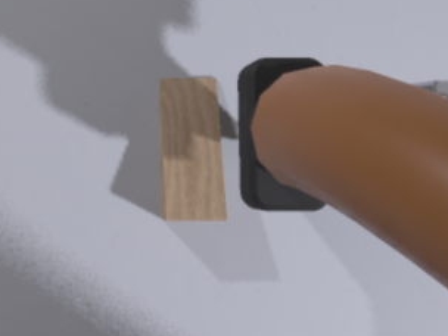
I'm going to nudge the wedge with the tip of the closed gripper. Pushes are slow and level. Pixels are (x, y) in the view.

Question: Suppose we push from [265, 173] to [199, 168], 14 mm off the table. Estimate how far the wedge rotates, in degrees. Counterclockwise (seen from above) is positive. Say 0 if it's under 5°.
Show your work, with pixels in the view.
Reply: In the view, it goes mostly left.
The center of mass is at [191, 167].
The push's line passes through the center of mass.
Pushing left, through the center of mass, slides it with almost no turn.
Answer: 0
